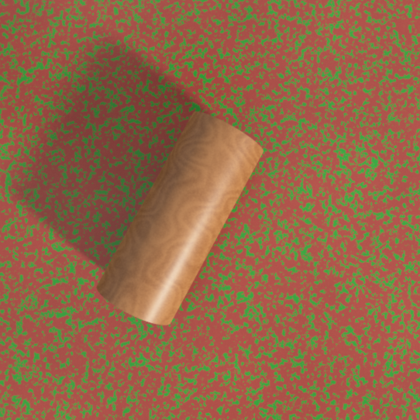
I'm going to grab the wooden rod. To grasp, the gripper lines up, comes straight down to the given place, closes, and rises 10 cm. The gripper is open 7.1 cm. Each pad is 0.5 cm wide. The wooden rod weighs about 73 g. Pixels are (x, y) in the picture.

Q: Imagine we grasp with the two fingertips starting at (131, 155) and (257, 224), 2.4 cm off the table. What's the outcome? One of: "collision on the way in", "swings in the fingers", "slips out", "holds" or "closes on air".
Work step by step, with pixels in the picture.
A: Way in: clear.
The fingers overlap it by 1.6 cm from their tips.
Width at the pads: 3.8 cm
Once gripped, the pads press on it about 15° from head-on.
Weight: about 73 g
Center of mass: (182, 217), 1.5 cm horizontally from the middle of where it's gripped
The pads can hold that.
Answer: holds
